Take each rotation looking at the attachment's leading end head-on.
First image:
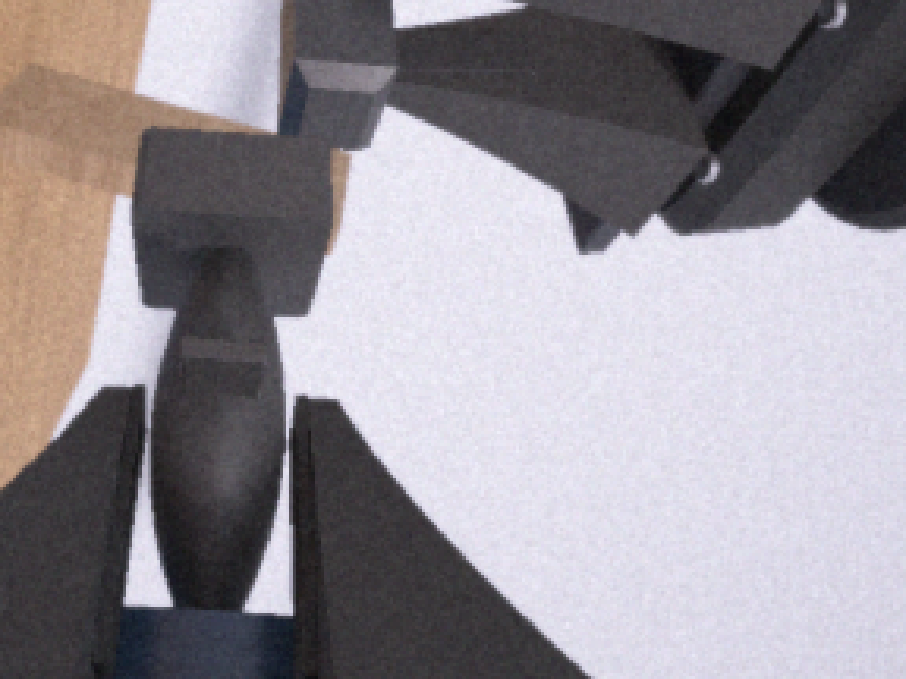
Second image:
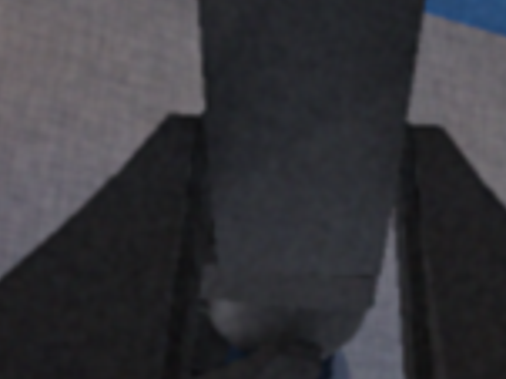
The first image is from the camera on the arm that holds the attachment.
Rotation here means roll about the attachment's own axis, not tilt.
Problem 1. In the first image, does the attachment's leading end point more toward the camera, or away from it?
Away
